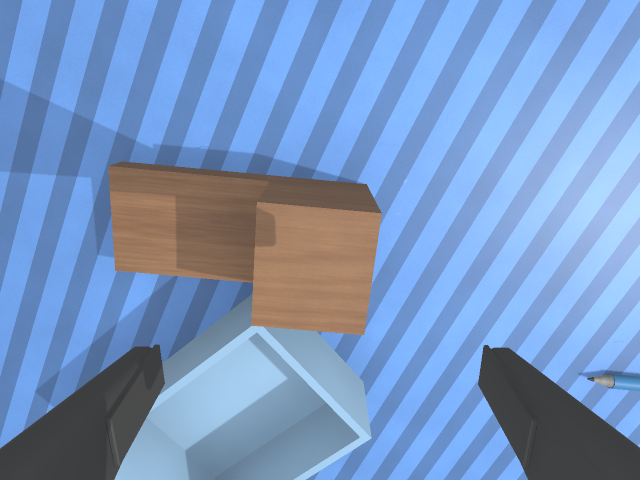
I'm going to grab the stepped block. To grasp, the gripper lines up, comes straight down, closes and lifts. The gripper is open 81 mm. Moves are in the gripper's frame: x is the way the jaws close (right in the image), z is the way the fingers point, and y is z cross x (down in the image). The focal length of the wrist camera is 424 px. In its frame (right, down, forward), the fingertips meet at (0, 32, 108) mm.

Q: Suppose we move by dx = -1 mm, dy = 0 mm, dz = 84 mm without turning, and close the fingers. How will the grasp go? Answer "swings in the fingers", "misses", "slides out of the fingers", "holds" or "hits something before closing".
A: holds

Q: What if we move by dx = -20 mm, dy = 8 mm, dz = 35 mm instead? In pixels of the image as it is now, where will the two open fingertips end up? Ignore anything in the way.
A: (144, 321) and (382, 321)

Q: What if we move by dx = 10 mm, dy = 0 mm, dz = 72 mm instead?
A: (248, 260) and (442, 261)

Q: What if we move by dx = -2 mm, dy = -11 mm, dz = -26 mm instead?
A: (94, 396) and (523, 397)

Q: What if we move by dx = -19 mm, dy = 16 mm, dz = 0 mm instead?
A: (100, 414) and (403, 415)

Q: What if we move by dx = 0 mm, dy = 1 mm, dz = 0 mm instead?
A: (163, 366) and (479, 367)
